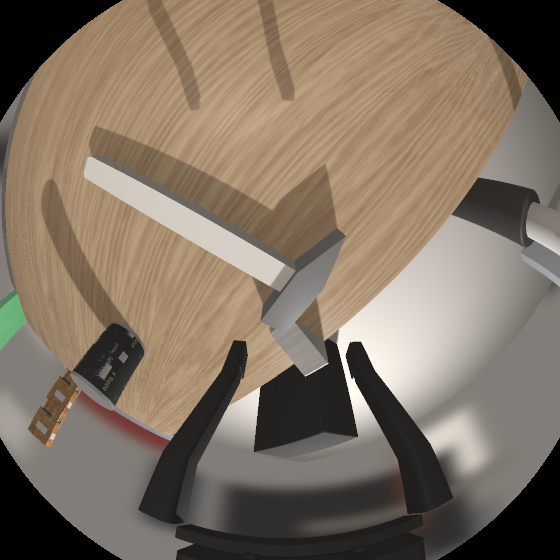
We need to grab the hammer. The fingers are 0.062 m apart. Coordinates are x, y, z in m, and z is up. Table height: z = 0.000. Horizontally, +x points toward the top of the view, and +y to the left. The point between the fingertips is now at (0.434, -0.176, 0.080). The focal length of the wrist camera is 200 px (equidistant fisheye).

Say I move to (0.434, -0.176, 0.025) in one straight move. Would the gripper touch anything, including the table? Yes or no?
No
